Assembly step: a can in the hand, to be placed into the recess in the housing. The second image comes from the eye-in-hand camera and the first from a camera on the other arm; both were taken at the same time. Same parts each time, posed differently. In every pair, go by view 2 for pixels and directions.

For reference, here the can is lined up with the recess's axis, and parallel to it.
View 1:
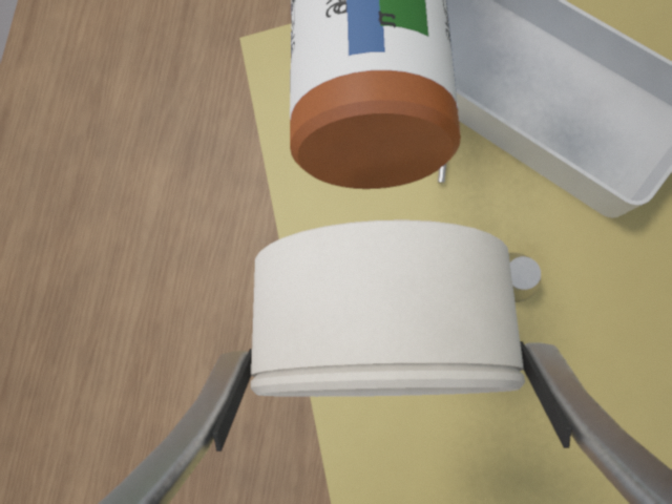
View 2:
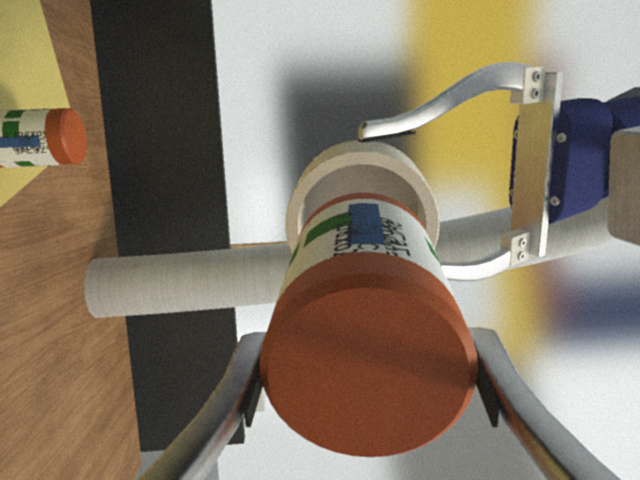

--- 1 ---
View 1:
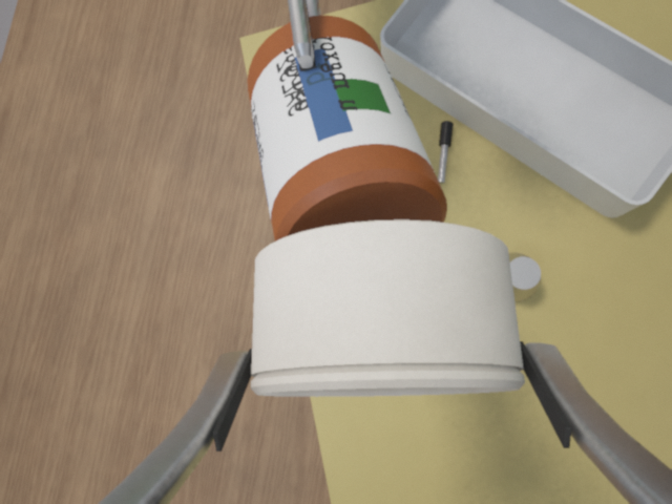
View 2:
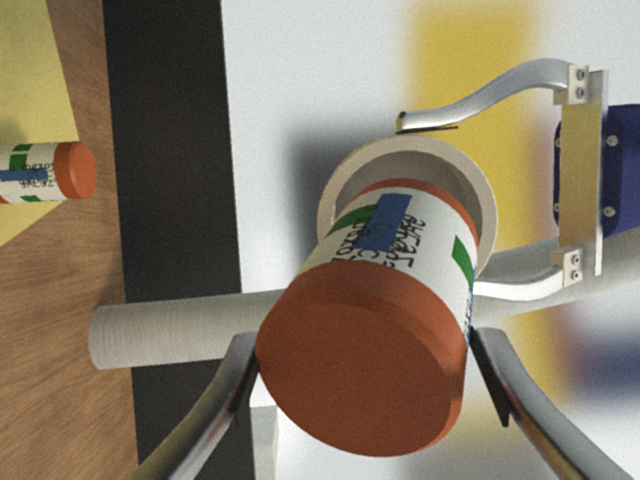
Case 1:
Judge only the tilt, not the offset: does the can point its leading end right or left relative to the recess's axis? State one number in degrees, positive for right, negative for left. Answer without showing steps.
14
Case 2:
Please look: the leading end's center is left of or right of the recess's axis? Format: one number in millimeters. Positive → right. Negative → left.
-1
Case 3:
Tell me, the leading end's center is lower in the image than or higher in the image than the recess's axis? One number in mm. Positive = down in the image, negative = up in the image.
3

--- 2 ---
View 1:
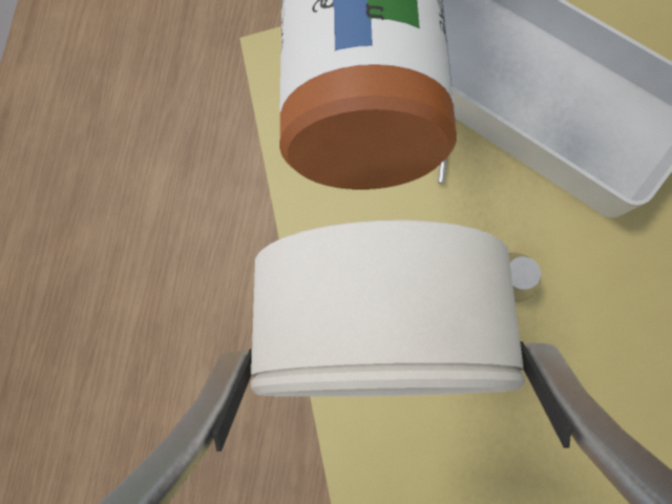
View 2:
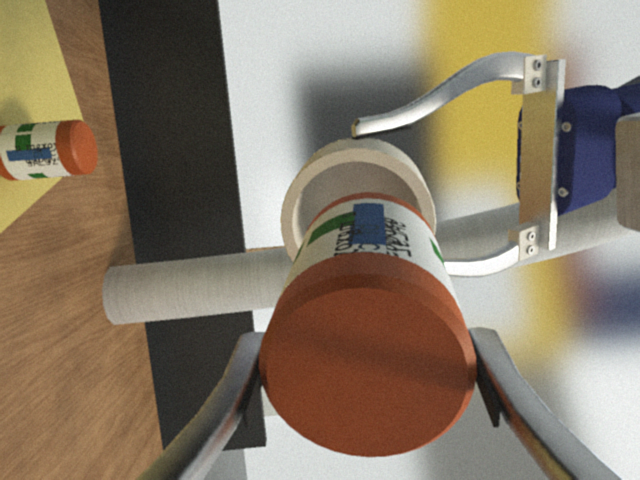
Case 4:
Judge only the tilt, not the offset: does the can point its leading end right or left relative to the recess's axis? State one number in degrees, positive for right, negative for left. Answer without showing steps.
0
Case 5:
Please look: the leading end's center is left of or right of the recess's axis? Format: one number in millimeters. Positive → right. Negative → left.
5
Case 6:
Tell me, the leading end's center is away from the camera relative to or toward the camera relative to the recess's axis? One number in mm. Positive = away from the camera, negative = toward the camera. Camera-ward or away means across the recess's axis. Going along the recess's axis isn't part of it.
1

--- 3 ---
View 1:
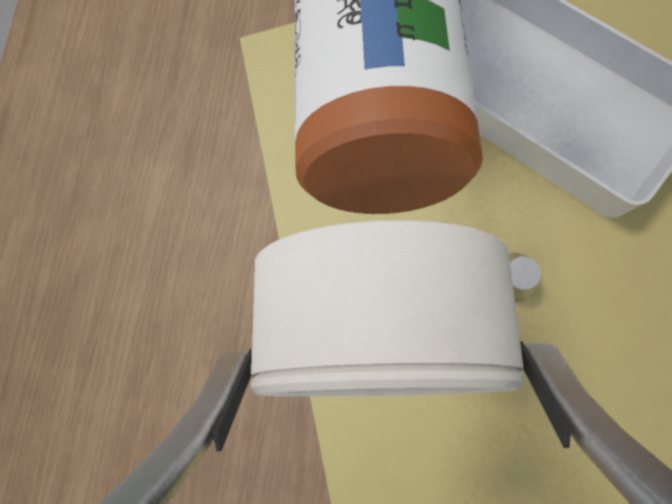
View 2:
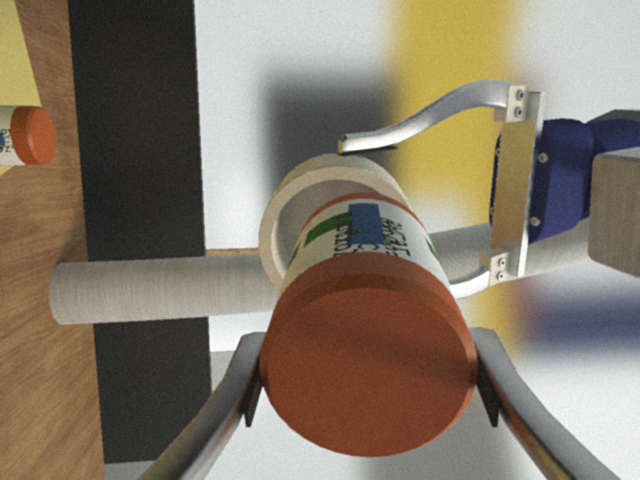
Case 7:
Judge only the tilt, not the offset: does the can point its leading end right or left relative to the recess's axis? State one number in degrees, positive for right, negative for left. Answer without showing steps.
2
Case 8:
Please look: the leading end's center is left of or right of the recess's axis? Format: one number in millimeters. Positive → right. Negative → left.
8
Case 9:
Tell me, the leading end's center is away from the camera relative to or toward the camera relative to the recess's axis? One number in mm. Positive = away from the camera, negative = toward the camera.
-3

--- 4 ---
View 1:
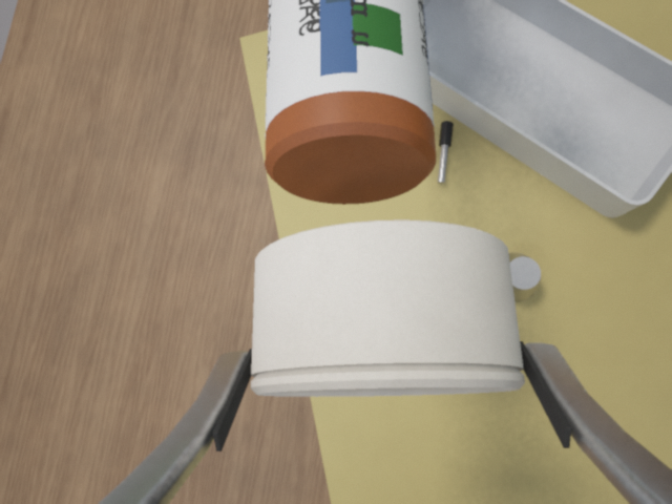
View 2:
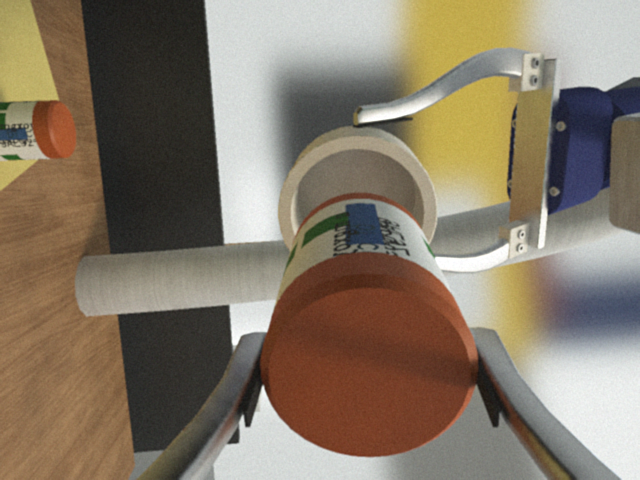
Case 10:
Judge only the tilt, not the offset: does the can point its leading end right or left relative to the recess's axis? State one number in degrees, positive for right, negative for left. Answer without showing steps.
-1
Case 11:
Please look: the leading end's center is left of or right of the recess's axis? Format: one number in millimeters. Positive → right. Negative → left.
0
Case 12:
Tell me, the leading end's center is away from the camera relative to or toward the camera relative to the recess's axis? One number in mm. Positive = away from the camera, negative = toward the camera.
6
